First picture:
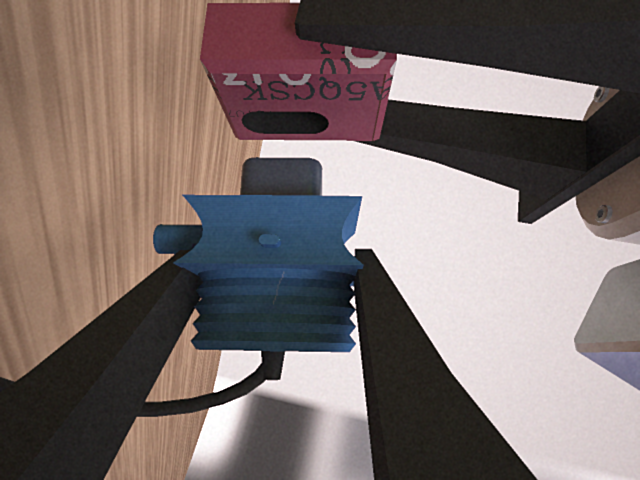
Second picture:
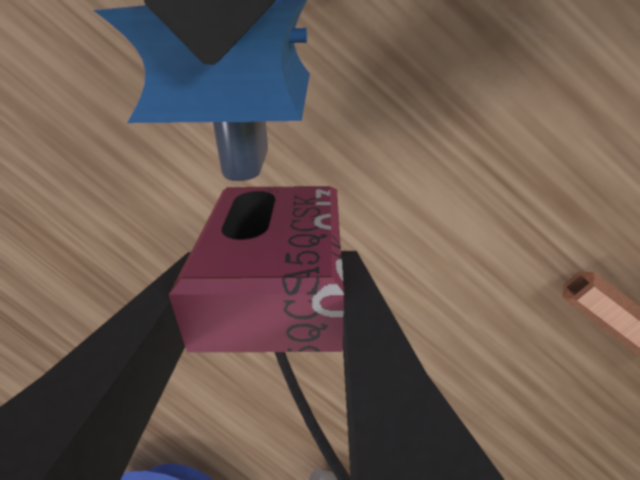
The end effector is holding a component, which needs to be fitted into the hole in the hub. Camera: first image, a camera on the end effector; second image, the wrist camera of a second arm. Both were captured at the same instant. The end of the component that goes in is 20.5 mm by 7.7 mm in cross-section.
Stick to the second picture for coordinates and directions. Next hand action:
It's lined up and straight, so guide it straight in.
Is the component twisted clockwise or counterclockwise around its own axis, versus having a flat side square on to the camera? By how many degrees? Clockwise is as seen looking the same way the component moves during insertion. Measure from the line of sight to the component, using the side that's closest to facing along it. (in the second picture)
13° clockwise
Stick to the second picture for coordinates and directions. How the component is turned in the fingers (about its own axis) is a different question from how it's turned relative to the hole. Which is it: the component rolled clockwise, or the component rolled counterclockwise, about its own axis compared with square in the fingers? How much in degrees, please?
0°
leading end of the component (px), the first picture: (282, 164)
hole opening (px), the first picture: (285, 123)
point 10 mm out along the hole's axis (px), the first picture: (283, 156)
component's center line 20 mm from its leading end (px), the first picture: (278, 239)
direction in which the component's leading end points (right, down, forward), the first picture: [0.02, -0.96, 0.28]
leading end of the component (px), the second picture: (247, 162)
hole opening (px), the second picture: (250, 212)
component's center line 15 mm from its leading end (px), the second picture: (237, 88)
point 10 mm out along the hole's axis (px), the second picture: (244, 173)
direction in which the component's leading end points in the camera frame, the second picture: [0.01, 0.83, 0.56]
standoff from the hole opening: 12.5 mm
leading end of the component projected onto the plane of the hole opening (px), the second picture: (253, 212)
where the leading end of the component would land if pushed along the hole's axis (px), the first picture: (285, 121)
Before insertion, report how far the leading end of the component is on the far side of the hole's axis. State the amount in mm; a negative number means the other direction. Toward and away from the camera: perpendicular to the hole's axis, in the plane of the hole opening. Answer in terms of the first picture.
-0.8
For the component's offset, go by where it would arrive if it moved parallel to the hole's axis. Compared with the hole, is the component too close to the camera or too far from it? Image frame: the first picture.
Too close
